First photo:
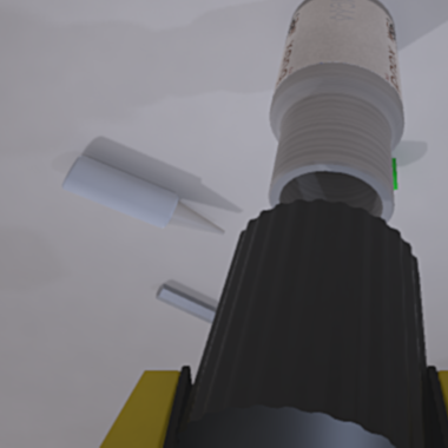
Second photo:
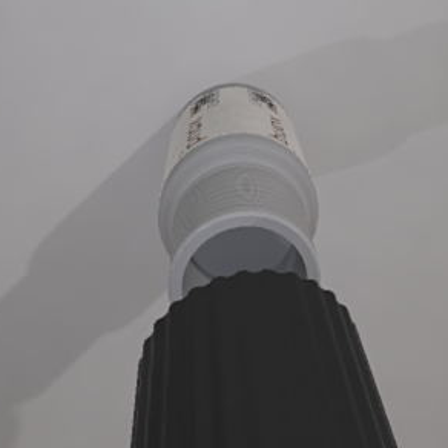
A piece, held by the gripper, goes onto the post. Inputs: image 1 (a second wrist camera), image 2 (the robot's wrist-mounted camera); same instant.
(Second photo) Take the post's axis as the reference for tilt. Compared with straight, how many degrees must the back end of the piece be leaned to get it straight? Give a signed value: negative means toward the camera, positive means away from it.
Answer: -7°
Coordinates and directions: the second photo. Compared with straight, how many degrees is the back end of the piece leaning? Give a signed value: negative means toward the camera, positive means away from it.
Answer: +7°
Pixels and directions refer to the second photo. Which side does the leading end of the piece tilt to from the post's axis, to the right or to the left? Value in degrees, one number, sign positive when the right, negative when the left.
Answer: -2
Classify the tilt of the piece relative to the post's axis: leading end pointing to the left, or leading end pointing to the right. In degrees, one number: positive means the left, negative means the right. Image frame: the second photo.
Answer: +2
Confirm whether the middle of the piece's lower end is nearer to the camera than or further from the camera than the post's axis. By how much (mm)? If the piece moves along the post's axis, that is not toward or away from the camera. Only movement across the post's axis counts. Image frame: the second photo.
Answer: Further, 3 mm
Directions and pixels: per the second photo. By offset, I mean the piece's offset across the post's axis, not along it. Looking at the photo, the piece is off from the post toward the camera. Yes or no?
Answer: No
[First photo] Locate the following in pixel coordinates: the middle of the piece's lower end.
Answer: (325,266)
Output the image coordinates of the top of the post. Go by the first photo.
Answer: (330,205)
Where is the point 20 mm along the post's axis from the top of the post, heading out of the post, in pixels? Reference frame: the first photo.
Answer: (323,306)
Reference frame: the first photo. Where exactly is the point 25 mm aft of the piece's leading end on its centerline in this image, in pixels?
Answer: (306,437)
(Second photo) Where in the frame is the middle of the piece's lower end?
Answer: (251,364)
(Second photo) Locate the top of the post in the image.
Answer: (245,285)
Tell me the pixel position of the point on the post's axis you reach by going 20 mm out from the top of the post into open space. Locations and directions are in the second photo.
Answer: (253,374)
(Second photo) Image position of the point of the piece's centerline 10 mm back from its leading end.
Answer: (259,427)
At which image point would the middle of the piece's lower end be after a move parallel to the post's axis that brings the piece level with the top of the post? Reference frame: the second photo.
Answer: (246,300)
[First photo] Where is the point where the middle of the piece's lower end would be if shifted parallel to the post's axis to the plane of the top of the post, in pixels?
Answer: (330,196)
